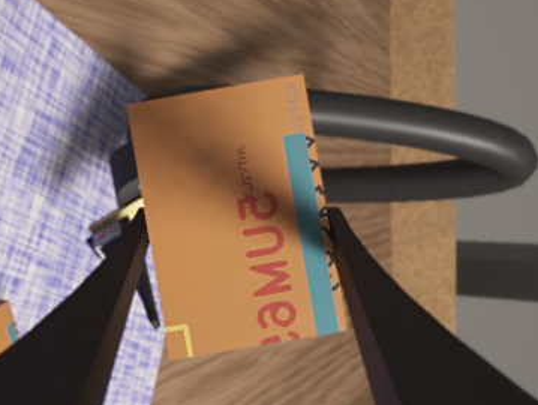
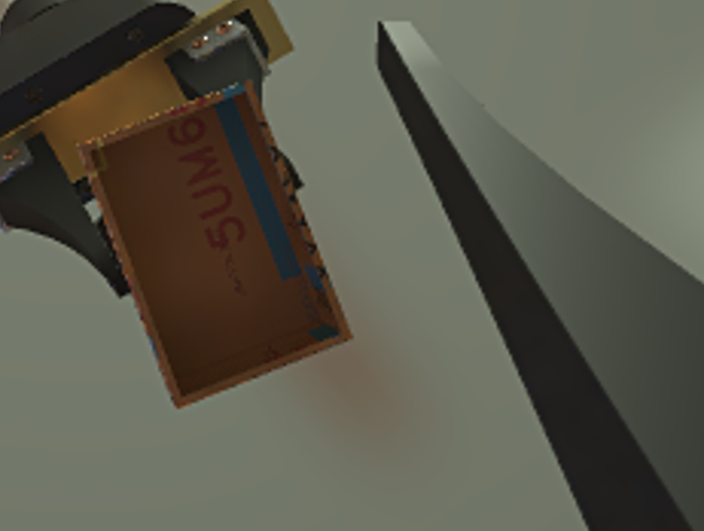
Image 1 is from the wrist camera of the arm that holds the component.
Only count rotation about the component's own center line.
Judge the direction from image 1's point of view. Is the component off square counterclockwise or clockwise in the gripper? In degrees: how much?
counterclockwise, 9.7 degrees
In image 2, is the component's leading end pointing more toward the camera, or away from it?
toward
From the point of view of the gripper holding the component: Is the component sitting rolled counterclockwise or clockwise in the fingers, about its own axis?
counterclockwise
